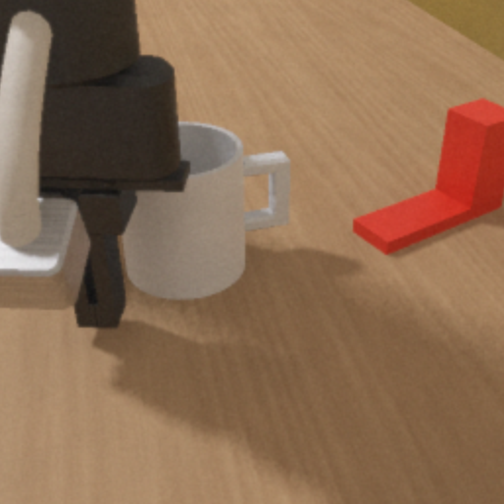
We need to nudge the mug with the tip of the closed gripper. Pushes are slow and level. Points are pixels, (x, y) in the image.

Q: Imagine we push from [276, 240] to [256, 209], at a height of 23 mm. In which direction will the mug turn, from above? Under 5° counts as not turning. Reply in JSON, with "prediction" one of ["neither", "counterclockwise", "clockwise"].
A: {"prediction": "counterclockwise"}
